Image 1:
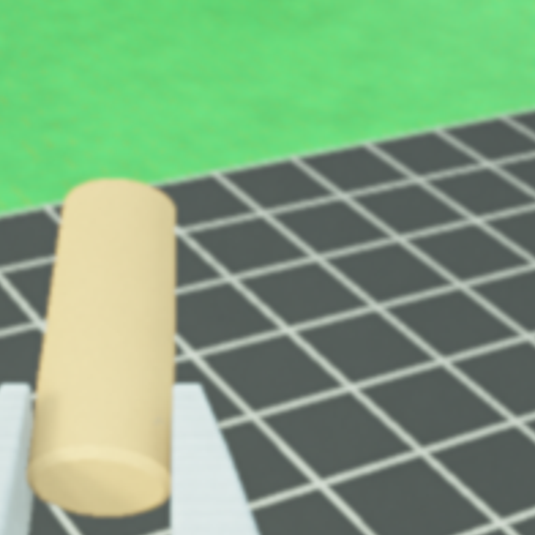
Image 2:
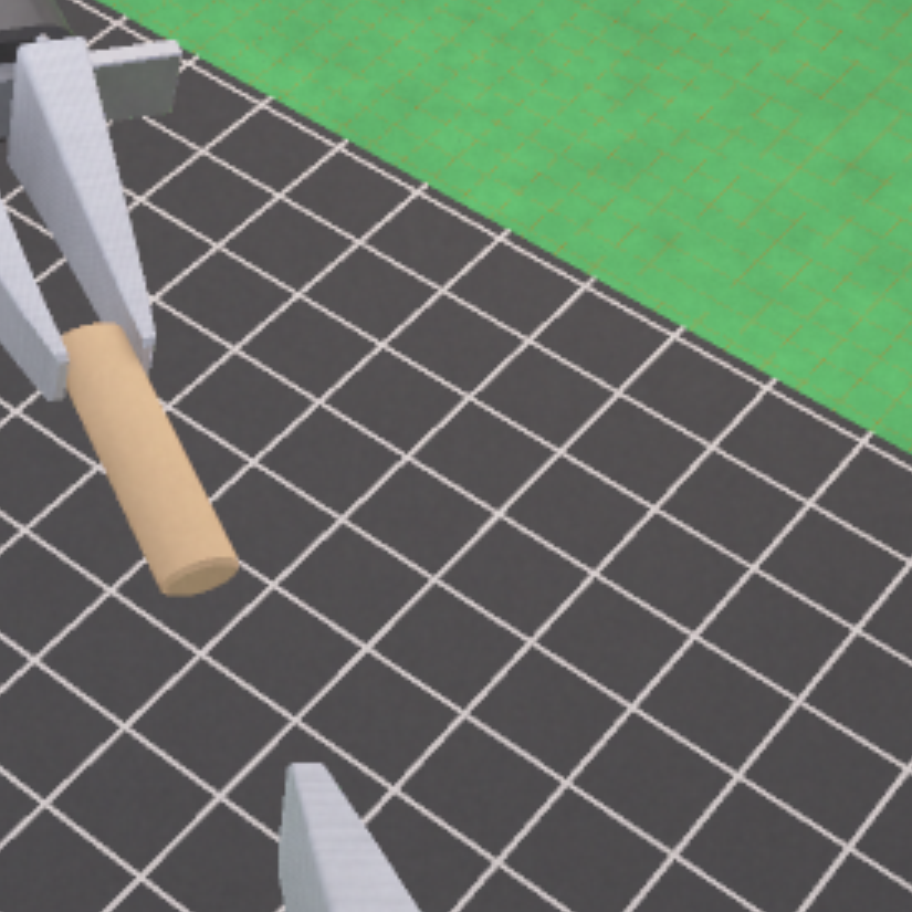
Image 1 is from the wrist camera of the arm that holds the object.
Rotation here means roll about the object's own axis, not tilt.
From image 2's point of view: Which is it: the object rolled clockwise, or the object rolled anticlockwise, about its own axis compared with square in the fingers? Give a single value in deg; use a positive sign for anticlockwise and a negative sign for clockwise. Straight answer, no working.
+6.1

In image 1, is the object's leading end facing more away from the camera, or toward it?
away
